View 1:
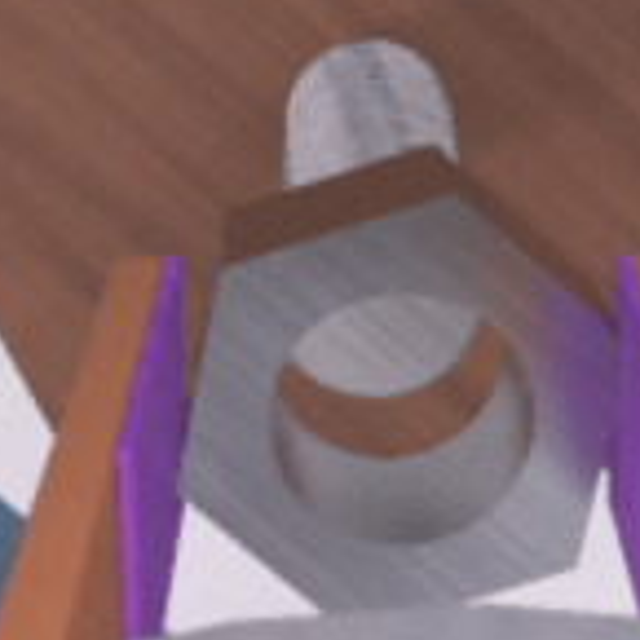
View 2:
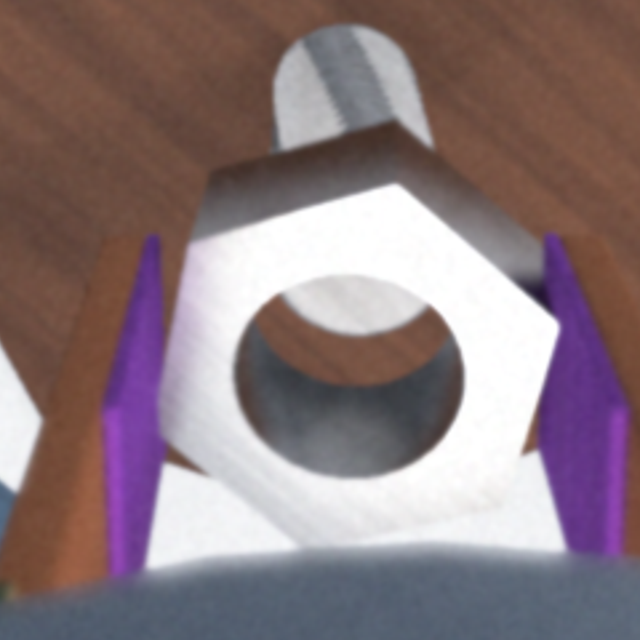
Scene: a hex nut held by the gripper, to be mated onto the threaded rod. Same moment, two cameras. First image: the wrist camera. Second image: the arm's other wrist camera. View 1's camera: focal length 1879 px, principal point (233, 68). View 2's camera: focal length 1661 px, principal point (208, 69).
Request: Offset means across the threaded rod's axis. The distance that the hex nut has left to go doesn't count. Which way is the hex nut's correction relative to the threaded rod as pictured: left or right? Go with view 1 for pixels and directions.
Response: Left
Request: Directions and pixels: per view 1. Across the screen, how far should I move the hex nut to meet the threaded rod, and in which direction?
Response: 0.8 mm to the left
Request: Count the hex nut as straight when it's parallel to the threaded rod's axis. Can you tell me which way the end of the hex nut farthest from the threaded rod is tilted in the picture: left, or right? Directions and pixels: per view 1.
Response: Right
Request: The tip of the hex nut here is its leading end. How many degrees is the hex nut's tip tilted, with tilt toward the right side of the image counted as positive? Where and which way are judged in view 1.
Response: -3°
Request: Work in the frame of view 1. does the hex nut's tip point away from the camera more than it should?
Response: yes
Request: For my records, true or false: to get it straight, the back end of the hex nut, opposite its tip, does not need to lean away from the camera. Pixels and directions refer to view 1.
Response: False
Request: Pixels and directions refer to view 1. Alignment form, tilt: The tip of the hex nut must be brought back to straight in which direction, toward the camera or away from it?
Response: The tip must be brought back 3° toward the camera.
